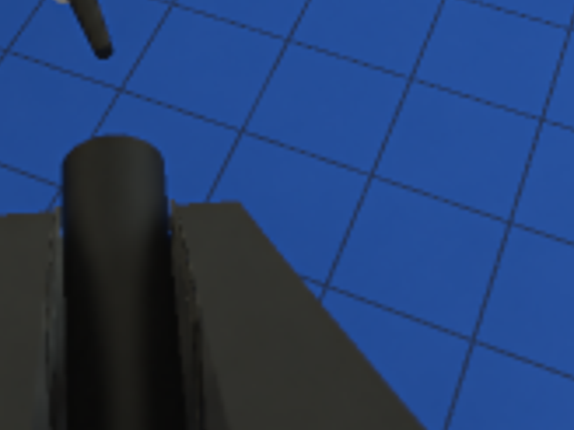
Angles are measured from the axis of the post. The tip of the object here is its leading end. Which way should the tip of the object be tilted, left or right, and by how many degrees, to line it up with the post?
Left, 14 degrees

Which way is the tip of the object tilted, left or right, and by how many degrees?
Right, 14 degrees

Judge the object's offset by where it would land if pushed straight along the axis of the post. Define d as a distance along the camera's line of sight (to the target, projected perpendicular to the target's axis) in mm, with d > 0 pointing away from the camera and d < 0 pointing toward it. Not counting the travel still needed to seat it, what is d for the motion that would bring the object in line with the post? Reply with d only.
-2.6

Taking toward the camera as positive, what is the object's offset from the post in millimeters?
-2.6 mm

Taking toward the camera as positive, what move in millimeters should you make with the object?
2.6 mm

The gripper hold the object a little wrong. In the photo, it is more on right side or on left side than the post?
Left side

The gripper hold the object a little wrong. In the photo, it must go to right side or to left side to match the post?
Right side

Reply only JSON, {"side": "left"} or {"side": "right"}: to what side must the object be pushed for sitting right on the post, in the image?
{"side": "right"}
